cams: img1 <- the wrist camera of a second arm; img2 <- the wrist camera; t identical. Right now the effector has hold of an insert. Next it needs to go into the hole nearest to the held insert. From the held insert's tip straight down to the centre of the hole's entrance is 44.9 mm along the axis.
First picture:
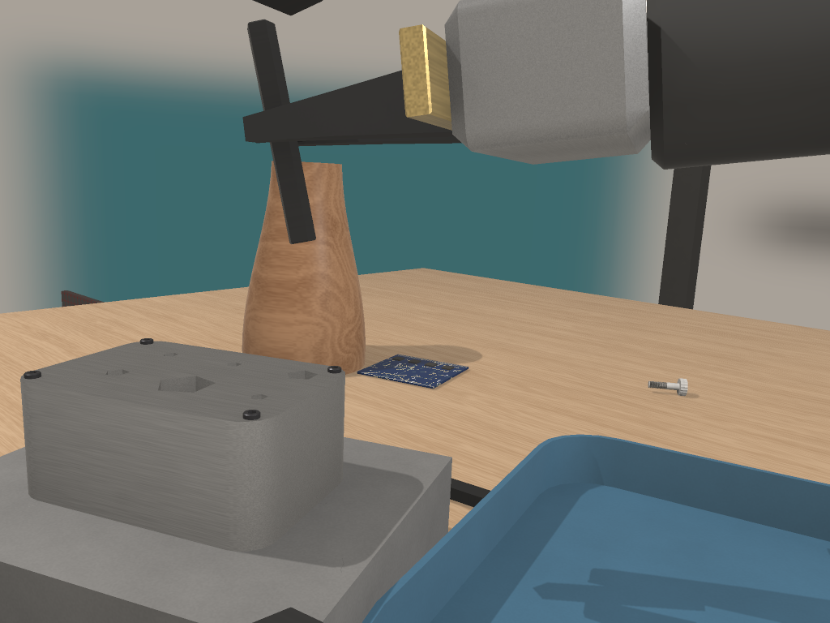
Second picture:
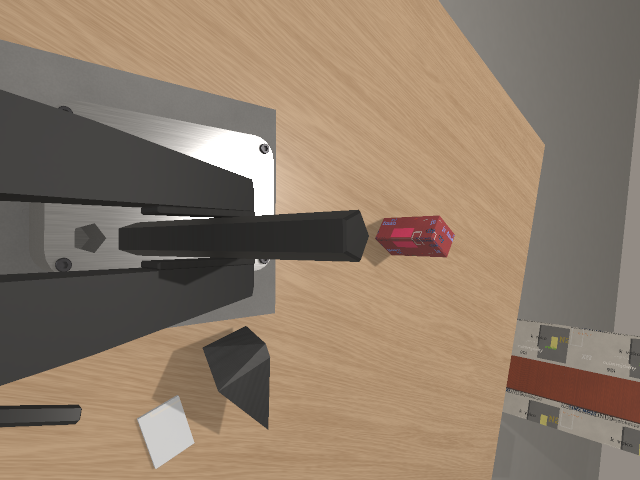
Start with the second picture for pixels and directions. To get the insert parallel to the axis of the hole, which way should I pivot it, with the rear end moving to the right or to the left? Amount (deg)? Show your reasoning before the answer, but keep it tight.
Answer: Tip at [131, 239]
50 mm back along its center line: [270, 237]
If it were straight, that would be at [222, 239]
The difference has a component of 52.3 px to the right
At about 4.62 px/mm, that's 52.3 / 4.62 = 11.3 mm
Its rear end leans asin(11.3 / 50) = 13° that way, so its tip points to the left
So: Left, 13°
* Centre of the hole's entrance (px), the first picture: [301, 374]
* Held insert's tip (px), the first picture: [302, 242]
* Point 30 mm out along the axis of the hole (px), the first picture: [302, 287]
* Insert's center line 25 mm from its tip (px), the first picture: [287, 165]
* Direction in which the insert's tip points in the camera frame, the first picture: [0.17, 0.98, 0.12]
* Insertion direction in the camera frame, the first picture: [-0.04, 0.98, 0.19]
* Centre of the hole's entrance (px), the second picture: [89, 238]
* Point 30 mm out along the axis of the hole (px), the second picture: [113, 238]
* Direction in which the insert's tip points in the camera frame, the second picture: [-0.81, 0.01, 0.59]
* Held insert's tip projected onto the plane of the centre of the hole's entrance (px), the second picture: [90, 238]
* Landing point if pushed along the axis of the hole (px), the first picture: [300, 374]
